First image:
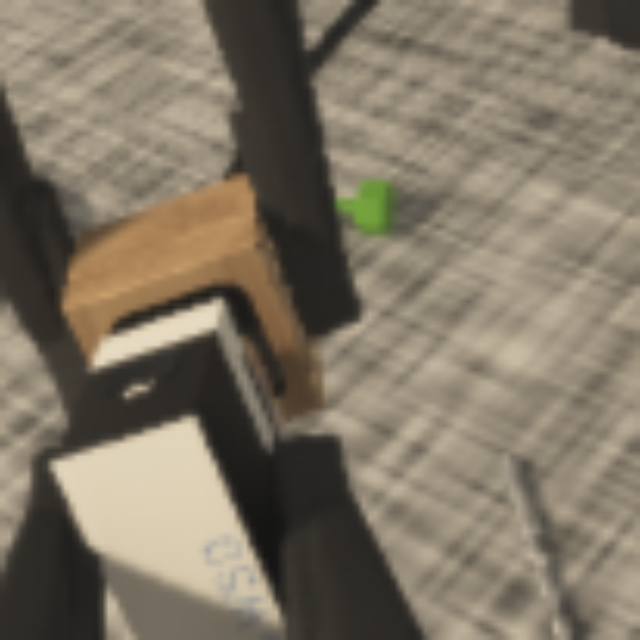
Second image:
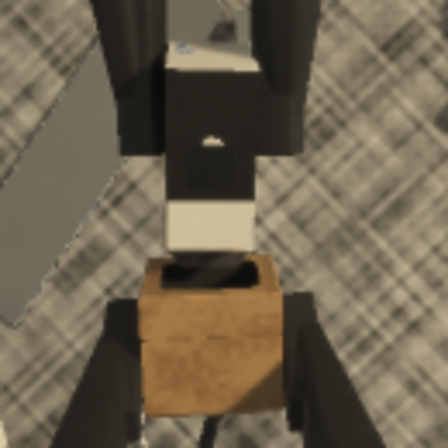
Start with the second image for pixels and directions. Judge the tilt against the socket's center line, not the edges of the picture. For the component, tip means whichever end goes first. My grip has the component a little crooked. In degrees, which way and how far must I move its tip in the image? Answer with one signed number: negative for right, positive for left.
-3°
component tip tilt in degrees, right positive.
-3
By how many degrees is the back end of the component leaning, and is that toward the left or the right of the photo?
3°, toward the right.
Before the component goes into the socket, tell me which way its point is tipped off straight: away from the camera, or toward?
Away
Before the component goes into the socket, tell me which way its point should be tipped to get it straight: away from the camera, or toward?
Toward
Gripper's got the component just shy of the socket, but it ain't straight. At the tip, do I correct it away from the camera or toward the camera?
Toward
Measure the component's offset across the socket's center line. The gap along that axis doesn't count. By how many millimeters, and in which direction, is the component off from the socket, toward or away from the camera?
4 mm away from the camera
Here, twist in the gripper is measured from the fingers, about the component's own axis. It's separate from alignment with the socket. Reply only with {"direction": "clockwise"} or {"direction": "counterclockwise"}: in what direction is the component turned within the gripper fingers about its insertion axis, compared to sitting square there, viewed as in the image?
{"direction": "counterclockwise"}
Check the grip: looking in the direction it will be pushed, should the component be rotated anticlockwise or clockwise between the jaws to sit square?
It should be rotated clockwise between the jaws.
